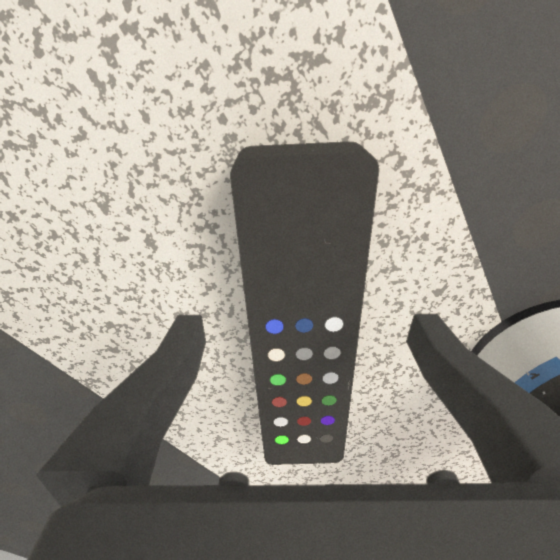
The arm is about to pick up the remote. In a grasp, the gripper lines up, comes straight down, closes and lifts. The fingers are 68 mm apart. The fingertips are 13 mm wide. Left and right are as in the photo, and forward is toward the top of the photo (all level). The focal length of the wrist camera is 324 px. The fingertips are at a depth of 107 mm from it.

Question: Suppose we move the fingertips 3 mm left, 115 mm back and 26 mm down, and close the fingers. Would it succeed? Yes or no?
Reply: Yes

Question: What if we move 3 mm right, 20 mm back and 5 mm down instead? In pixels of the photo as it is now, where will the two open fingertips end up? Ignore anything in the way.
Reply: (221, 360) and (401, 359)

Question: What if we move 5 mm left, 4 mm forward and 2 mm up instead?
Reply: (185, 325) and (399, 324)

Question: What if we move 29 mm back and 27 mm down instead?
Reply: (223, 339) and (374, 338)
